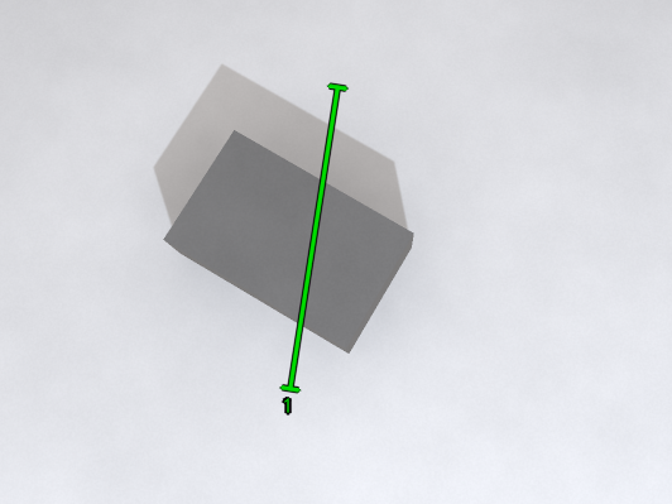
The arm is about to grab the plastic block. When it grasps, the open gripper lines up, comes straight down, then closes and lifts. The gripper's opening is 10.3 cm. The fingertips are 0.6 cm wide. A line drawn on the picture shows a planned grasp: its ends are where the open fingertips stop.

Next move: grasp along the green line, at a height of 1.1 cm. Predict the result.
It's held firmly, and lifts cleanly.
